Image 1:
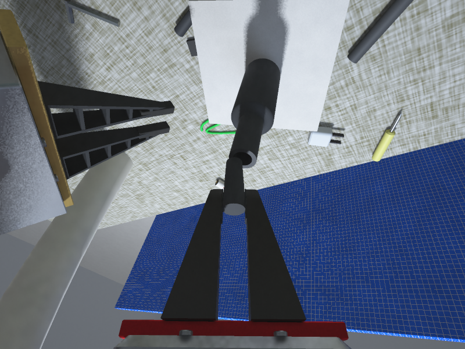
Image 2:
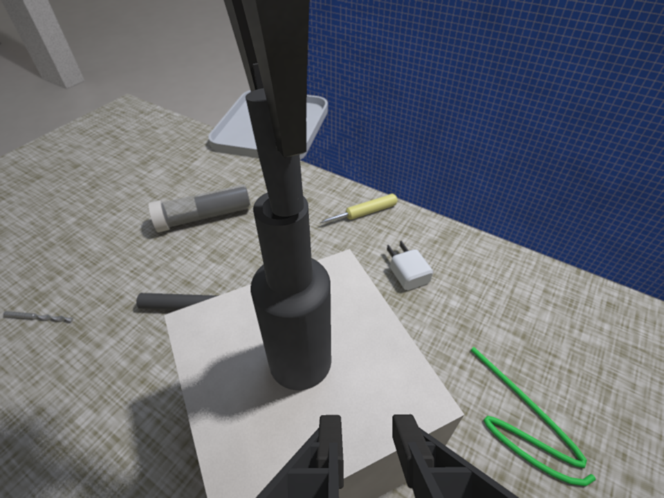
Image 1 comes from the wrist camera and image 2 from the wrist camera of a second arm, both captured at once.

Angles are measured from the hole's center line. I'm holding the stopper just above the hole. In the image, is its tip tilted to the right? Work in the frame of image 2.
Yes
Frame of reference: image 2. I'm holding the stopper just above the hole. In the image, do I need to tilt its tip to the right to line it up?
No
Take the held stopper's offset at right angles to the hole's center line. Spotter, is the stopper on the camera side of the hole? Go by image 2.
Yes
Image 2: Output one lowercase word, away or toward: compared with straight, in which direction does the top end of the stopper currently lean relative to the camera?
away
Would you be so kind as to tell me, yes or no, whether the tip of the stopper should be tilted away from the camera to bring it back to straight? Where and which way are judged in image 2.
Yes
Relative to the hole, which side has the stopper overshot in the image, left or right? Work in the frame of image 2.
Right
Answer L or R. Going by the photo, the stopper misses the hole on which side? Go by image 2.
R
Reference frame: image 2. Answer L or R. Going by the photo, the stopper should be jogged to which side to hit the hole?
L
